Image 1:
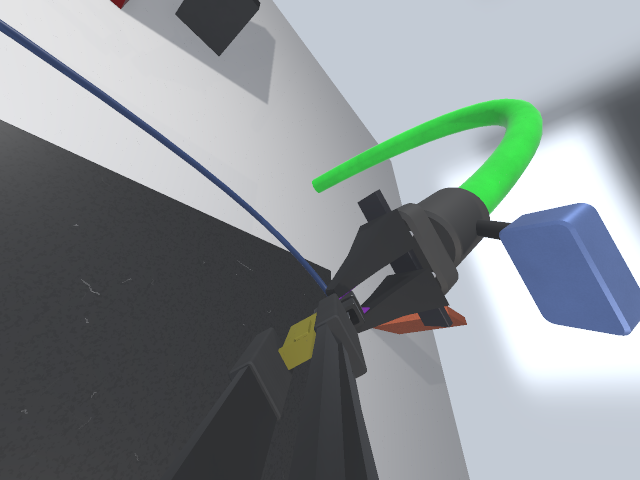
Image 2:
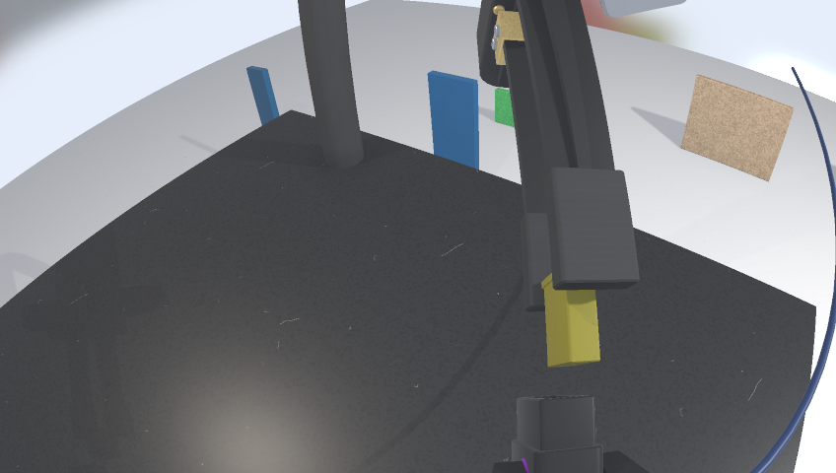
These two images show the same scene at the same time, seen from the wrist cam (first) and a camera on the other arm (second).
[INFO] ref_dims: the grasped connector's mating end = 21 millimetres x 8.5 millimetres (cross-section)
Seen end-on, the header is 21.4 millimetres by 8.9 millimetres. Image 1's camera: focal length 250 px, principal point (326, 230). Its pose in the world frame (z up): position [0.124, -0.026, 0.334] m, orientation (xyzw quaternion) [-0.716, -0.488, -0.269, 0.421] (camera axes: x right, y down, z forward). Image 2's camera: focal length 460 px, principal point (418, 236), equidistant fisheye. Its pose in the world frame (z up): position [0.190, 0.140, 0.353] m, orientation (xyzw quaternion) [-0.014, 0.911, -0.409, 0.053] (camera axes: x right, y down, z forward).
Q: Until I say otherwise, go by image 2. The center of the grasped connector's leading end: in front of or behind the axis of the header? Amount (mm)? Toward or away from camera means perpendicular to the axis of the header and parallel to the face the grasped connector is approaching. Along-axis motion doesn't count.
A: behind, 14 mm
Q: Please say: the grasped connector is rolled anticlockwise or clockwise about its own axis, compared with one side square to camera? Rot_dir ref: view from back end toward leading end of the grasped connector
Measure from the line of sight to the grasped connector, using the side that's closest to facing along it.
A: anticlockwise
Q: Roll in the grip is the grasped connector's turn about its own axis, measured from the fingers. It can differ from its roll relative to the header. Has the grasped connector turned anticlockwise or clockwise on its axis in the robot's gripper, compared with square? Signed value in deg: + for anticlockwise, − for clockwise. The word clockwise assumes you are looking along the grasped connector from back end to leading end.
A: 0
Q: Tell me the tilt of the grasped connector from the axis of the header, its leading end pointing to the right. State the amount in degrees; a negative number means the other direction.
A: 0
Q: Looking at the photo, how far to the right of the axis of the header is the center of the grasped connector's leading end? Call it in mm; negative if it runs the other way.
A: 5
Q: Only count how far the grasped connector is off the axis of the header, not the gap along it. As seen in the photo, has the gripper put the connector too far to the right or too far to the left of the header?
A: It has put it too far to the right.
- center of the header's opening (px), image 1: (339, 324)
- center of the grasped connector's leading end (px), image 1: (312, 324)
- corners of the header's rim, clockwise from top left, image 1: (318, 326), (352, 307), (360, 322), (326, 340)
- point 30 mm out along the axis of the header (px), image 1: (342, 350)
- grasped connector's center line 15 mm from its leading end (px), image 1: (309, 336)
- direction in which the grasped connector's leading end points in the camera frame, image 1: [0.01, 0.00, 1.00]
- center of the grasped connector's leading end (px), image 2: (572, 364)
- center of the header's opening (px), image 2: (552, 396)
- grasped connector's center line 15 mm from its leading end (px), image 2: (569, 310)
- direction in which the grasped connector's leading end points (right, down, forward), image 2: [0.00, 0.95, -0.33]
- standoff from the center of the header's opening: 8 mm
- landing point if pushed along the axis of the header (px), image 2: (573, 394)
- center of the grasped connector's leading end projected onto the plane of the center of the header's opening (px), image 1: (313, 318)
